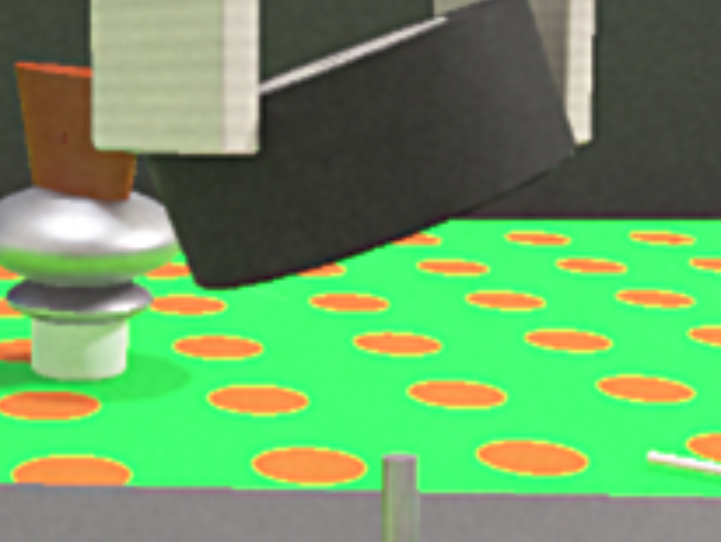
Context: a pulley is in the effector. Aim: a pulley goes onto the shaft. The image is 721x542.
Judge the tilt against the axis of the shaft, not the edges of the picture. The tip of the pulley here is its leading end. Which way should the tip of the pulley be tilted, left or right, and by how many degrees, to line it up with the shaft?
Left, 20.2 degrees
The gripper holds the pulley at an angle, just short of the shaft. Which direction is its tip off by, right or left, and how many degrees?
Right, 20.2 degrees
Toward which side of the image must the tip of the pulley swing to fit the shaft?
Left
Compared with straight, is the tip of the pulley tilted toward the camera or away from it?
The tip is tilted 4.3° away from the camera.
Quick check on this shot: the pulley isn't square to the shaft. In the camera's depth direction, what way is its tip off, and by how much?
Away from the camera, 4.3°
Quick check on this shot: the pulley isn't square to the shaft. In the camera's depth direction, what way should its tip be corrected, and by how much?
Toward the camera, 4.3°
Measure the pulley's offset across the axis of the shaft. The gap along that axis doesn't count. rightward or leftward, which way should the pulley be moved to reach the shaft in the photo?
rightward
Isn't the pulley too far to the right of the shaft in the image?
No
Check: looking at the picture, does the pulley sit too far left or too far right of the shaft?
Too far left
